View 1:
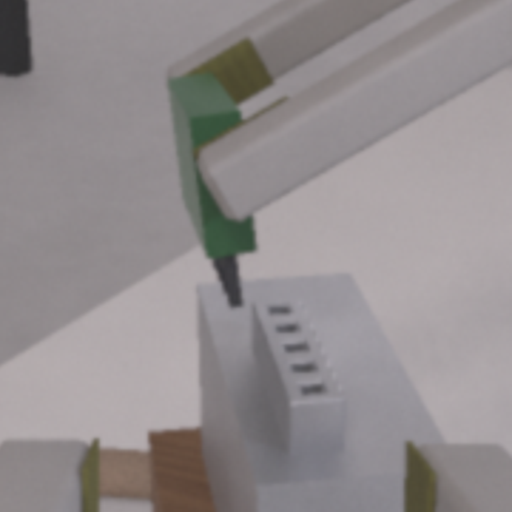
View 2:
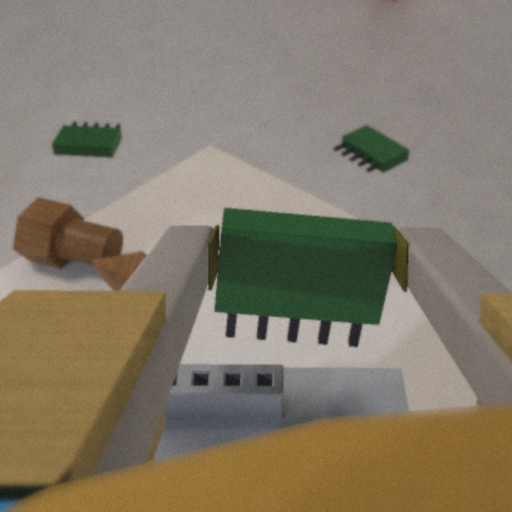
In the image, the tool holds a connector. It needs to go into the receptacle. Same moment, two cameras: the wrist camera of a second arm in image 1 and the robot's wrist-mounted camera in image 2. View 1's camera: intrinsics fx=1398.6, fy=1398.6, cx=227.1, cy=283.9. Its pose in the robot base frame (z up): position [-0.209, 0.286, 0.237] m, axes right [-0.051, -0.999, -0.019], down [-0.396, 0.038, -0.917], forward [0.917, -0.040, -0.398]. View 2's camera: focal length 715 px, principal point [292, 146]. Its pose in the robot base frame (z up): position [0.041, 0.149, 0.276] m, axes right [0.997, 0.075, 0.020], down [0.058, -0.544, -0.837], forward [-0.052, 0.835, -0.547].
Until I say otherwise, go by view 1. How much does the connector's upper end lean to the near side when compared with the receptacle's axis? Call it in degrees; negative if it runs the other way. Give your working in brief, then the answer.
If it were straight, the connector would be seen about 67° from end-on
It's seen about 72° from end-on
Its upper end leans 72 - 67 = 5° to the far side, so its leading end points to the near side
Final answer: -5
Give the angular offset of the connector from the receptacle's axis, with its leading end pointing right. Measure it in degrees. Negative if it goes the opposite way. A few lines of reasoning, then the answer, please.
Leading end at [224, 279]
30 mm back along its center line: [205, 124]
If it were straight, that would be at [221, 126]
The difference has a component of 16.4 px left
At about 5.49 px/mm, that's 16.4 / 5.49 = 3.0 mm
Its upper end leans asin(3.0 / 30) = 6° that way, so its leading end points right
Final answer: 6
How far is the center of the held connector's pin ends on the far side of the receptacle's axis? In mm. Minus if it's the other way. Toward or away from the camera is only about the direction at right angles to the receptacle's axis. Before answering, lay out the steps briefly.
View 1: leading end at [224, 279], receptacle at [294, 345]
View 2: leading end at [291, 338], receptacle at [200, 378]
Let g be the gap along the axis, d the offset away from view 1's camera, and s the offset to the right in view 1
s ≈ -12.7 mm
In view 1 it looks 12.7 mm out along the axis: 0.9 g + 0.44 d + 0.01 s = 12.7
In view 2 it looks 24.1 mm across the axis (right is positive): 0.95 d - 0.31 s = 24.1
Solving: g = 3.9 mm, d = 21.2 mm
Final answer: 21.2
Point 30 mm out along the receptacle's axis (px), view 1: [294, 185]
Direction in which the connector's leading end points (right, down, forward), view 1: [0.12, 0.94, 0.32]
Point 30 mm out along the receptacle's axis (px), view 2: [194, 291]
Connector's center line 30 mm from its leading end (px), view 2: [306, 245]
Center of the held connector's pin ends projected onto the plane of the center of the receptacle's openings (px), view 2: [291, 349]
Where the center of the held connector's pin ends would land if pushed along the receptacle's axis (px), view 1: [224, 298]
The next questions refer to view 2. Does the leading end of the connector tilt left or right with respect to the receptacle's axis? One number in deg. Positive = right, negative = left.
-6
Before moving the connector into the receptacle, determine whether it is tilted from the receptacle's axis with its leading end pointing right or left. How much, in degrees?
Left, 6°
